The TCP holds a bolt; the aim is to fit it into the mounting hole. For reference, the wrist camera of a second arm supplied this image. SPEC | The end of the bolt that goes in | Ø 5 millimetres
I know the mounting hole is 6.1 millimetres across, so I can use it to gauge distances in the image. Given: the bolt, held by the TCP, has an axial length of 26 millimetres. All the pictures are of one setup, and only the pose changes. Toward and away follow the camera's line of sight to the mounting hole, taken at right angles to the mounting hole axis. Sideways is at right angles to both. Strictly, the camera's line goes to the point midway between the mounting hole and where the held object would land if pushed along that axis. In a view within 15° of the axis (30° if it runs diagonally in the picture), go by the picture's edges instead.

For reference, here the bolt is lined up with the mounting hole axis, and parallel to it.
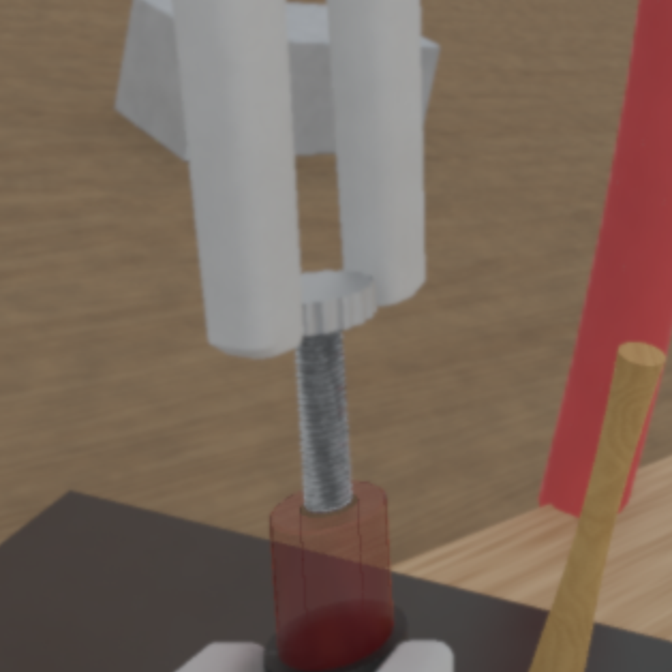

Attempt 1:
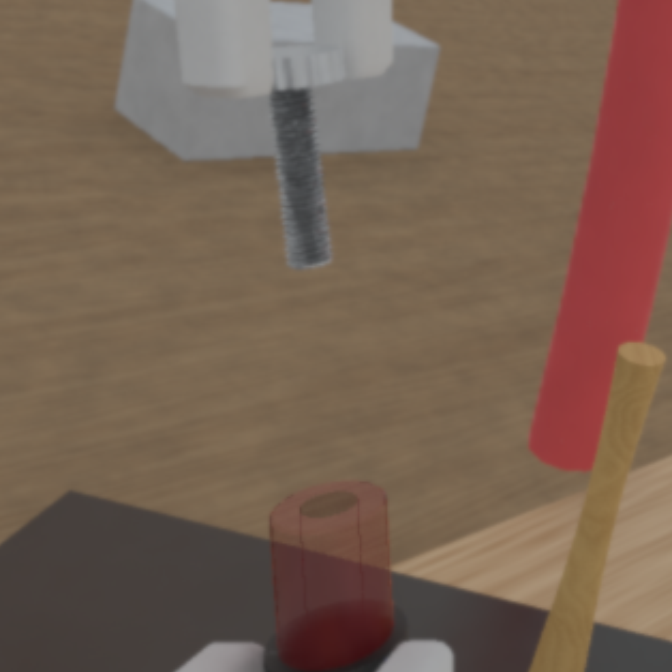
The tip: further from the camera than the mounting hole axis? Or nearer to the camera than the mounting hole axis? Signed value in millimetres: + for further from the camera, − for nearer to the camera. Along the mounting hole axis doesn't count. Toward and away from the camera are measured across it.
12
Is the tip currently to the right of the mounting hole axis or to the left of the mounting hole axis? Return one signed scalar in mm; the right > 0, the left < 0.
0

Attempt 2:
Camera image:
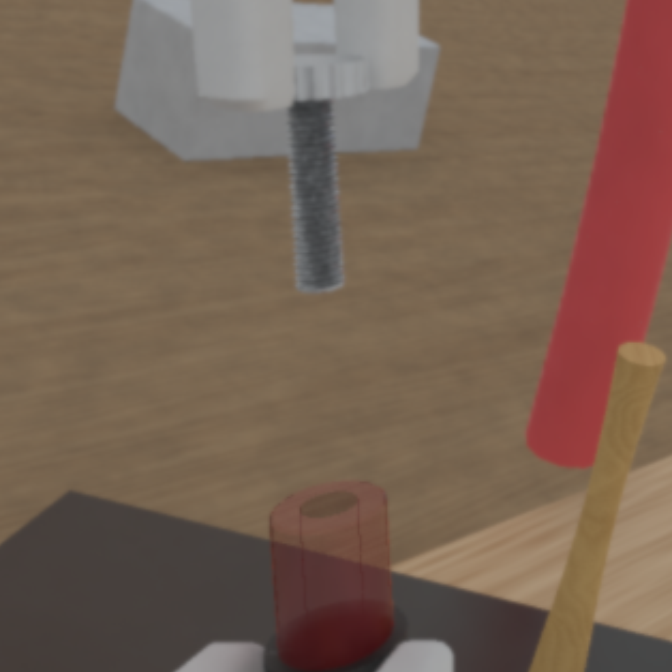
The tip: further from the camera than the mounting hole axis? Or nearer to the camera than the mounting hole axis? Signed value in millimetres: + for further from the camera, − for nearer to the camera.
1
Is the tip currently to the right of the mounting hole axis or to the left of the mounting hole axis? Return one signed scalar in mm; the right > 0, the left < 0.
0

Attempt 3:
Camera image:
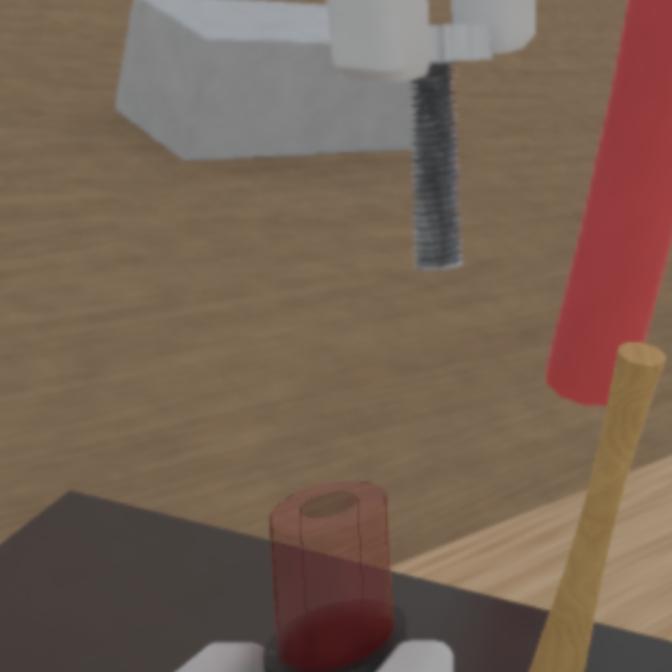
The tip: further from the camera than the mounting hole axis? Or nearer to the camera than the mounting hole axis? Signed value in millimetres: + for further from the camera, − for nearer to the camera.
-10
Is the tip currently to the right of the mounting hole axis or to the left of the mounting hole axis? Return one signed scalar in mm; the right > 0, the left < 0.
12

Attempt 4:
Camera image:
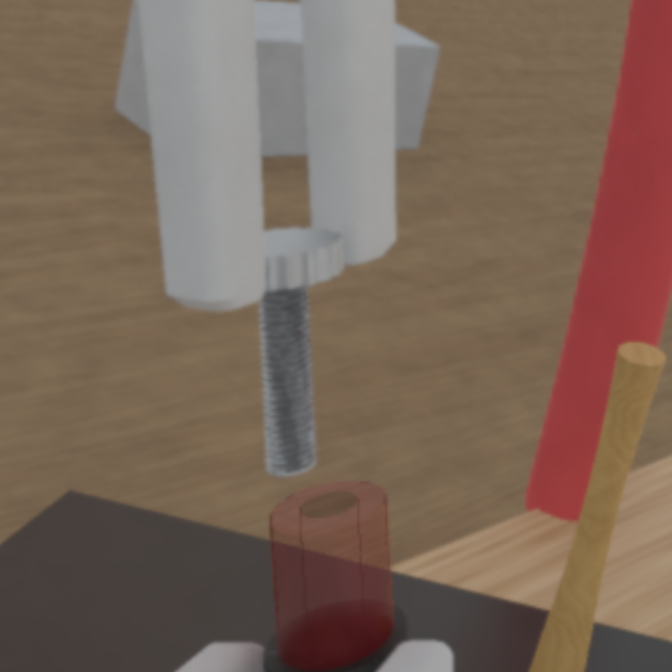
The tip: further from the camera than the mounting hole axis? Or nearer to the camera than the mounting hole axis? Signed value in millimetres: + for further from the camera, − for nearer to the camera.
-2
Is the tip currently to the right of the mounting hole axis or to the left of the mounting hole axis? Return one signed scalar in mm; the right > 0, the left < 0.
-3

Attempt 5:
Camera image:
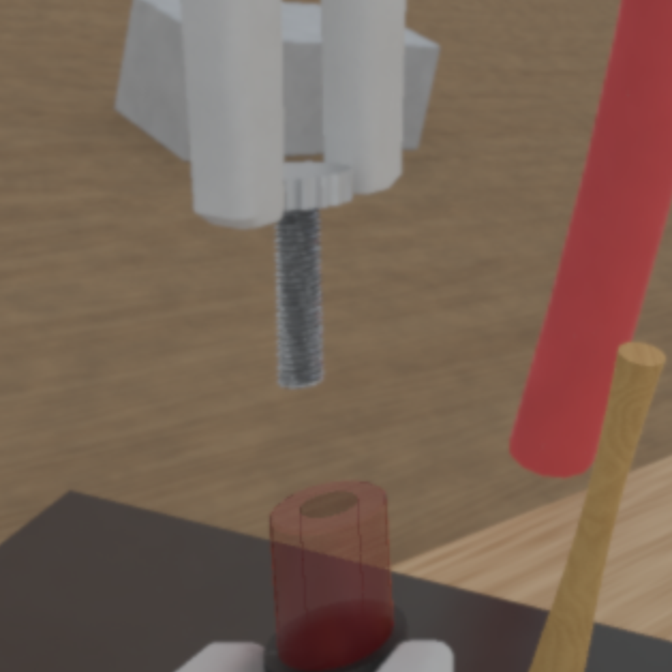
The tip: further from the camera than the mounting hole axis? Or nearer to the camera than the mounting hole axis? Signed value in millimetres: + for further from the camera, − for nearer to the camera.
10
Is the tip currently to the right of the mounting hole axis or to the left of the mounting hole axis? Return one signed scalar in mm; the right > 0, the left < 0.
-2

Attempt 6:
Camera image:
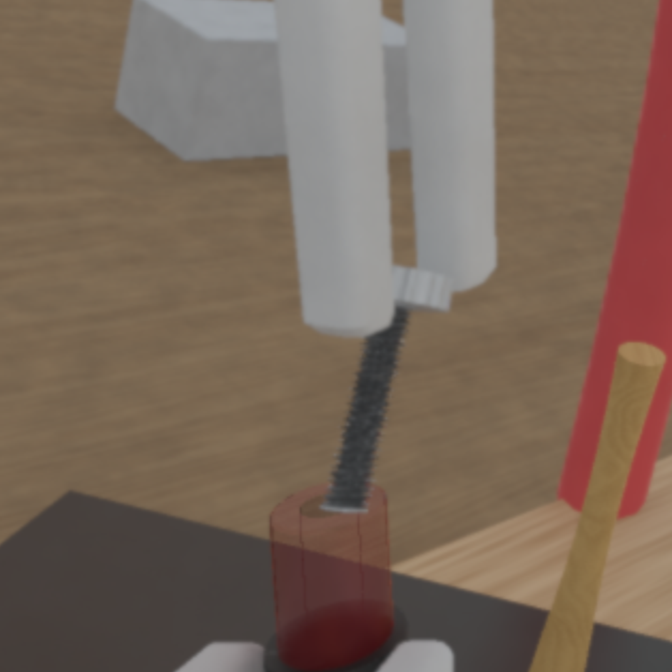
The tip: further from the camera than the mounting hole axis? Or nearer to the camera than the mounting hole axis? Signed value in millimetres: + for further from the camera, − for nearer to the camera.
-9
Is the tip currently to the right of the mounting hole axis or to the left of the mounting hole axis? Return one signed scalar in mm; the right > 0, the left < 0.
1

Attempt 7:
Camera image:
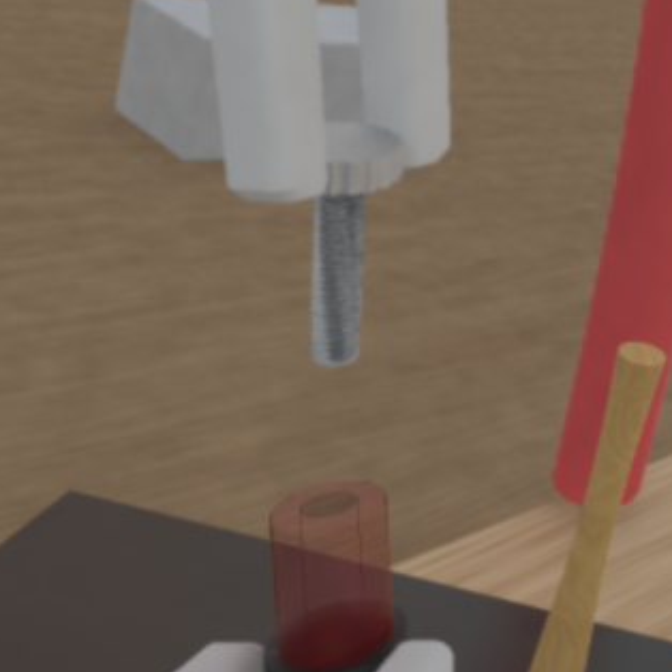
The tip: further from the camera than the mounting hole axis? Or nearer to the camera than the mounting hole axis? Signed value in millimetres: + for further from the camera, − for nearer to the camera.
-1
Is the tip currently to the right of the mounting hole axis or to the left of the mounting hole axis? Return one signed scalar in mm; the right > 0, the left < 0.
1
